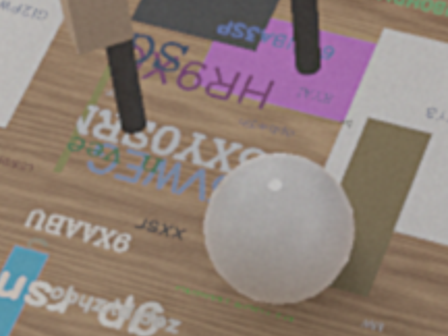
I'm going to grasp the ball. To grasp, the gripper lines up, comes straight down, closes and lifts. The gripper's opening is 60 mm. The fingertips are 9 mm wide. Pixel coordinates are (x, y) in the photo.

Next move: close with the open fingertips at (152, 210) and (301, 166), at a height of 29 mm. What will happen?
A finger hits the ball on the way in.
